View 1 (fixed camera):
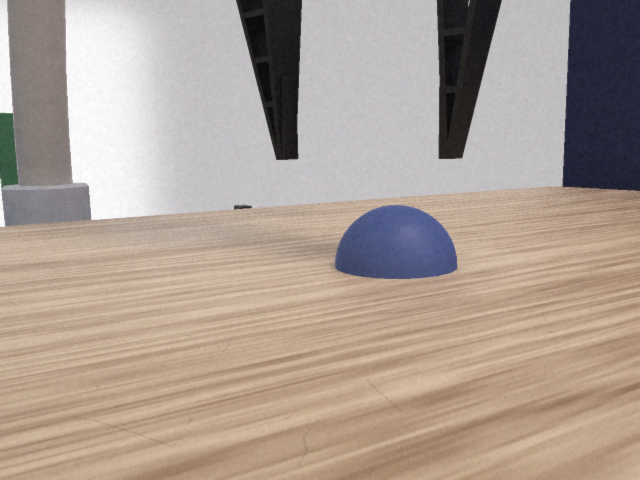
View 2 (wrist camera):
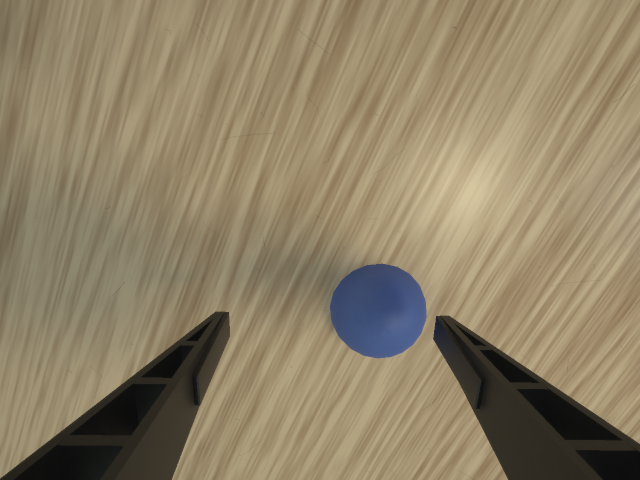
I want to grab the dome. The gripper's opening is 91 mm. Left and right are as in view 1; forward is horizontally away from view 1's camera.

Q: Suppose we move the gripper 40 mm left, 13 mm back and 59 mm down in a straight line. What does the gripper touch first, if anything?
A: The dome
